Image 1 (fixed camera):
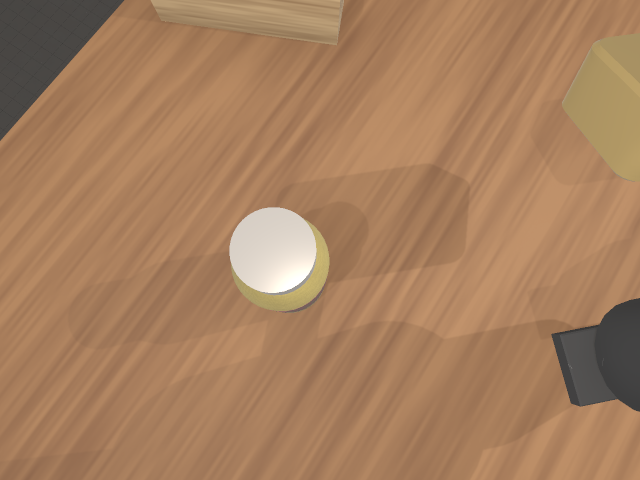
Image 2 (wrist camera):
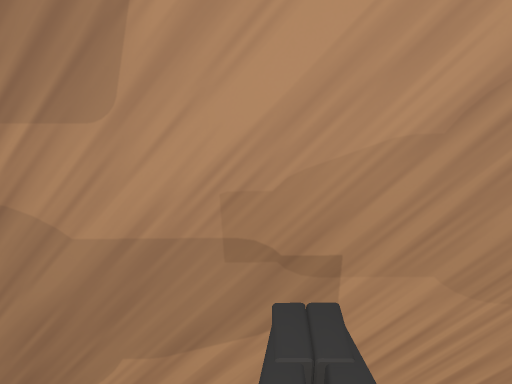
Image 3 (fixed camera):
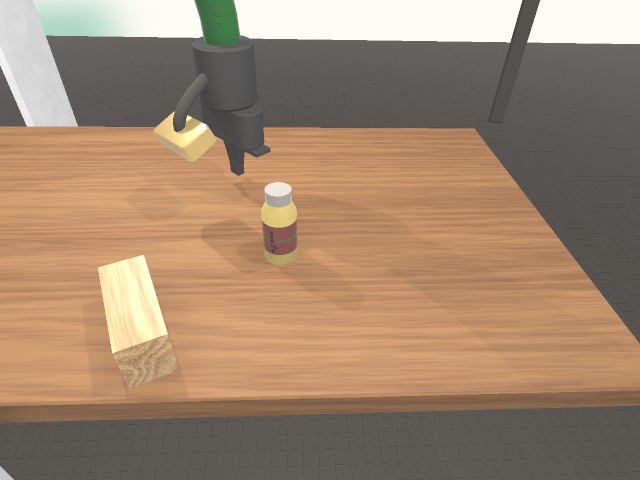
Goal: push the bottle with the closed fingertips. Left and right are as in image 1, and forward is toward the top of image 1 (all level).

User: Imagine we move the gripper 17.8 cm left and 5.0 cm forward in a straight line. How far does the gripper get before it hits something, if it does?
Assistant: About 8.5 cm
